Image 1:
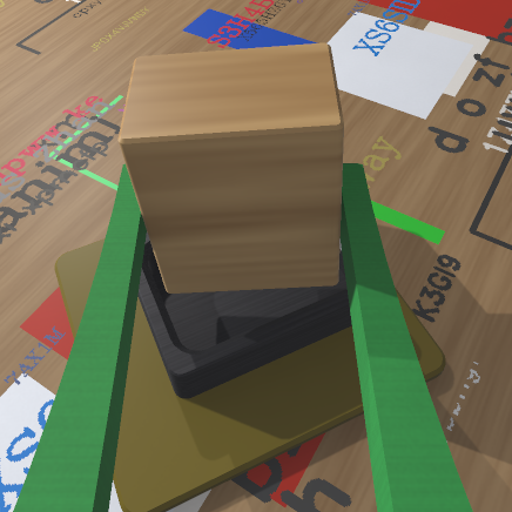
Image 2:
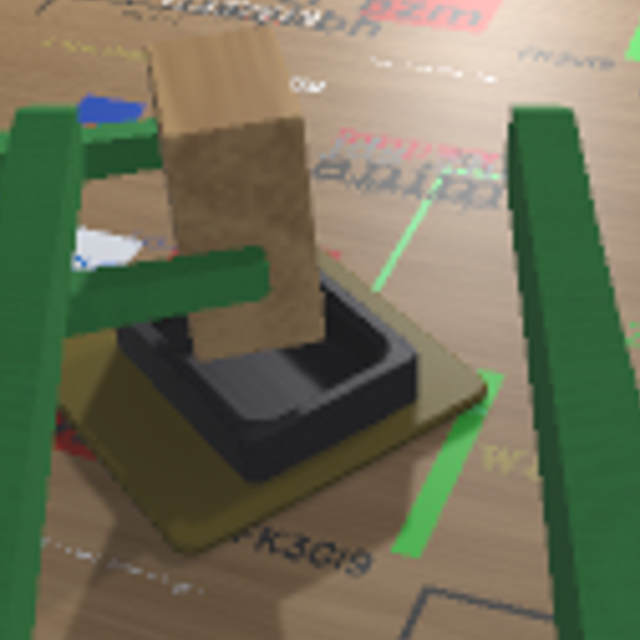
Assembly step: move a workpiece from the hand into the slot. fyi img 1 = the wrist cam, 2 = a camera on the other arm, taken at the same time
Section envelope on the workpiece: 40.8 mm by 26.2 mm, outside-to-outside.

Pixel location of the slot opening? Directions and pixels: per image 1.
(249, 262)
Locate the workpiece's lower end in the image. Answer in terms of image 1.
(251, 245)
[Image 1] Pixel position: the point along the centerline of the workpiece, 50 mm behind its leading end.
(230, 90)
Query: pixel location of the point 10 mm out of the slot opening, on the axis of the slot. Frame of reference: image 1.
(248, 238)
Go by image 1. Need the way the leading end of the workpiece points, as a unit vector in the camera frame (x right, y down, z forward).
[0.09, 0.71, 0.70]
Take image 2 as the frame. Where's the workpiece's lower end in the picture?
(247, 295)
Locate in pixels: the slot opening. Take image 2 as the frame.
(258, 325)
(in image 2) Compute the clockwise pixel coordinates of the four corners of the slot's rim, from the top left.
(134, 301), (263, 243), (390, 350), (253, 420)
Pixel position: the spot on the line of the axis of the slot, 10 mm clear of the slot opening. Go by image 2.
(254, 288)
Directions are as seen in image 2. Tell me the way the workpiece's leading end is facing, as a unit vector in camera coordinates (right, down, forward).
[0.09, 0.89, 0.46]
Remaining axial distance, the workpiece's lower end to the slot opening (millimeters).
9 mm
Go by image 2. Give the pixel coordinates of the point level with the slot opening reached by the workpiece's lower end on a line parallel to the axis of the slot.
(251, 328)
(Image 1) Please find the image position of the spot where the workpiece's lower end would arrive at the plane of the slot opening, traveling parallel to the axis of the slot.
(252, 267)
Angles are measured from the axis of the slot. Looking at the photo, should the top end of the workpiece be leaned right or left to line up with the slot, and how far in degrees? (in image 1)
Right, 3°
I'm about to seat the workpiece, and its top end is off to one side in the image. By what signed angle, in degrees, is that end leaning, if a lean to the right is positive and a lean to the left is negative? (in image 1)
-3°
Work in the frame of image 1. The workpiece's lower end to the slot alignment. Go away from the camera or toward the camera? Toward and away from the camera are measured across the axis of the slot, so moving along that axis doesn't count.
Away
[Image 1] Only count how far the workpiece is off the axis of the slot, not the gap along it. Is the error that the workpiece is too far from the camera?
No
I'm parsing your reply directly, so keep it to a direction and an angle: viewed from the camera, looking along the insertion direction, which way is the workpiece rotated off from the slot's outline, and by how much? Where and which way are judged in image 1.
clockwise 24°
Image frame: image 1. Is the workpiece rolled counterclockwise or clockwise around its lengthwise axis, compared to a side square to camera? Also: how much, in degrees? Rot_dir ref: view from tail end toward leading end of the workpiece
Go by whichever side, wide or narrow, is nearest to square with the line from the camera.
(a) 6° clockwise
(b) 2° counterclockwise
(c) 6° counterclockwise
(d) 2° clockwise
a
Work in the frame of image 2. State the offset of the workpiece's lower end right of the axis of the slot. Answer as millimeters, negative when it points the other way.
-2
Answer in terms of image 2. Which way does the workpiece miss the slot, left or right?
left
